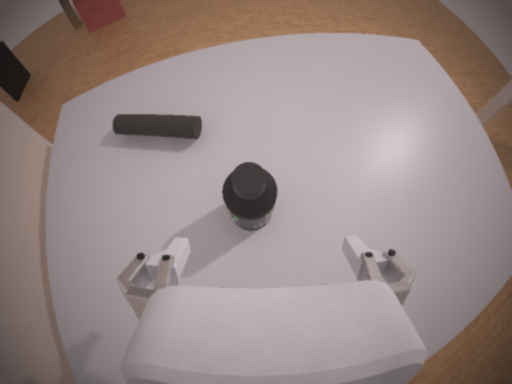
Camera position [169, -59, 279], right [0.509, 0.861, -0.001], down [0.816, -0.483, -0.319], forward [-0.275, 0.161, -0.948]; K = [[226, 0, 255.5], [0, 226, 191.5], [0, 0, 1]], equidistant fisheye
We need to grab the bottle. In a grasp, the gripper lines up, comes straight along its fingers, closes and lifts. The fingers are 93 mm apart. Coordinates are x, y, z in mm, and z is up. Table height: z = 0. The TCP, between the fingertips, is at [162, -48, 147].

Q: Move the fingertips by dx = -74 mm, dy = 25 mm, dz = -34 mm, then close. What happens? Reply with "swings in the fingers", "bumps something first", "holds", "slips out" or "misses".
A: misses

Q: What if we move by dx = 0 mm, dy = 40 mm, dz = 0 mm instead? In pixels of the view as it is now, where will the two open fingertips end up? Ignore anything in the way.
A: [246, 213] and [385, 210]

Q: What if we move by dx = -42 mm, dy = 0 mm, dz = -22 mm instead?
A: [174, 198] and [300, 197]

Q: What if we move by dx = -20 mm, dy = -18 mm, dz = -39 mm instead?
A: [173, 238] and [291, 239]

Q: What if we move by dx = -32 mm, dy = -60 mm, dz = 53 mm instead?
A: [43, 226] and [214, 239]

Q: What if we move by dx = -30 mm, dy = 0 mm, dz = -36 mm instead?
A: [186, 216] and [305, 216]

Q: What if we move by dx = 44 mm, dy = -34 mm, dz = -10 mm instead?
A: [182, 328] and [328, 328]

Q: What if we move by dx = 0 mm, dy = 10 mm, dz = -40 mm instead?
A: [215, 243] and [334, 241]

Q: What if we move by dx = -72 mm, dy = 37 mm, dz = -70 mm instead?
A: [210, 169] and [304, 169]
